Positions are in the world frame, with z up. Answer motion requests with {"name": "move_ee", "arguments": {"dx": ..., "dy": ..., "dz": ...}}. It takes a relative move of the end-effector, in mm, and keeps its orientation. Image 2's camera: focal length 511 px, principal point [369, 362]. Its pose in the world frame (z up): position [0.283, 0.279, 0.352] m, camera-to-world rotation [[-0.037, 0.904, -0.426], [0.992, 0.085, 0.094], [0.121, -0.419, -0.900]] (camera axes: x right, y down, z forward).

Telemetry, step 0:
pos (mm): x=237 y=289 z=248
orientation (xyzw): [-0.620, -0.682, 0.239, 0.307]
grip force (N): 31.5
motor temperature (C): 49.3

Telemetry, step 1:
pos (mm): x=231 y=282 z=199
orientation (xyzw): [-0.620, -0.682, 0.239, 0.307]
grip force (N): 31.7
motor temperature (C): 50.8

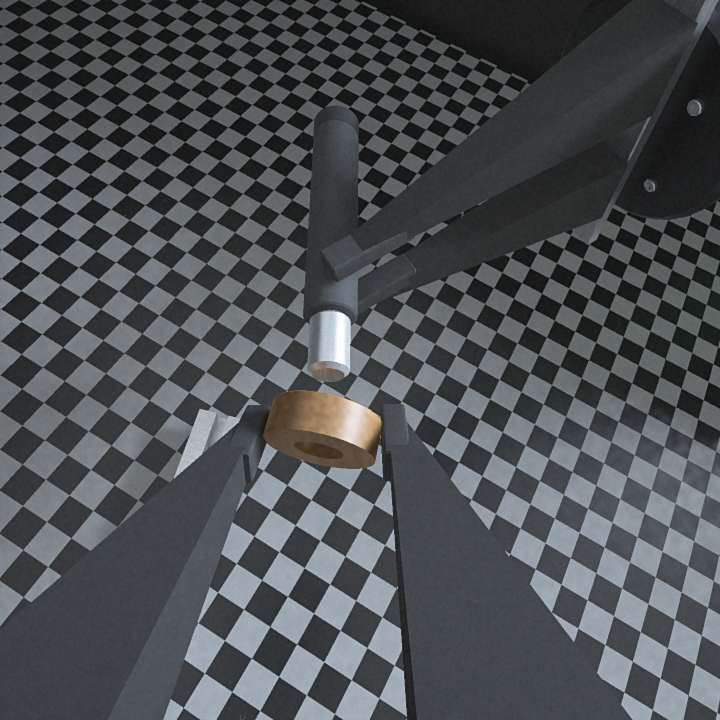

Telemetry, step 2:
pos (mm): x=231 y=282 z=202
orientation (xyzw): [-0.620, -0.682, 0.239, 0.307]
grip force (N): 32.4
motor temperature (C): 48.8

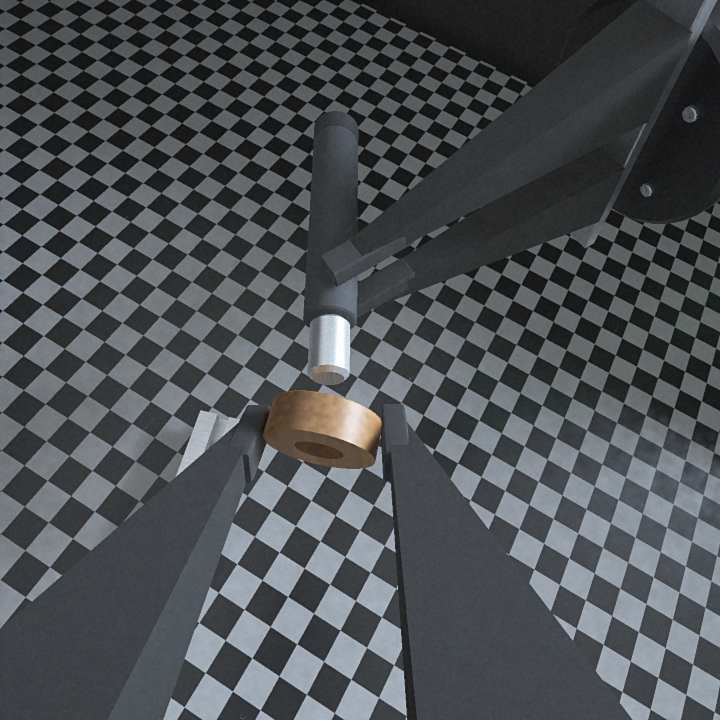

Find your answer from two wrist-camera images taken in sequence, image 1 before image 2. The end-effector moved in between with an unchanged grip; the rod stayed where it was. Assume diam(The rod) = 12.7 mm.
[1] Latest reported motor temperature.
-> 48.8 C
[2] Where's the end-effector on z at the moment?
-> 202
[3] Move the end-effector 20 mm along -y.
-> {"name": "move_ee", "arguments": {"dx": 0, "dy": -20, "dz": 0}}
